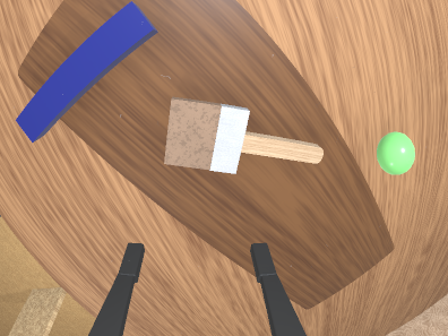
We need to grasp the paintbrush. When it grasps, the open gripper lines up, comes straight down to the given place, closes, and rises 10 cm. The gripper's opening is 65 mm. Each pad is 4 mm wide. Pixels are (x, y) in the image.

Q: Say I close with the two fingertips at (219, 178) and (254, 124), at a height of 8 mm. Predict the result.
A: It's held firmly, and lifts cleanly.
